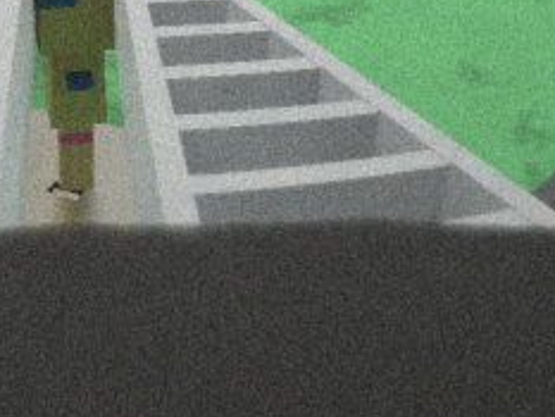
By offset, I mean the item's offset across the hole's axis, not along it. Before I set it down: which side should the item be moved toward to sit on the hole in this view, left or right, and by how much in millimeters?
Left, 1.7 millimeters
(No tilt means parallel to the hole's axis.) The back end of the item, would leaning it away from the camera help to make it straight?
Yes
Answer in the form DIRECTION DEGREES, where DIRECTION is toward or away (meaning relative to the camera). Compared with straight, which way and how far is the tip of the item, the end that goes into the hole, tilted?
away 4
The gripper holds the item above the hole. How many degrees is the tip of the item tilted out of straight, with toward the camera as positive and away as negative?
-4°
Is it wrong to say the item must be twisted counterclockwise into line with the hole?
Yes
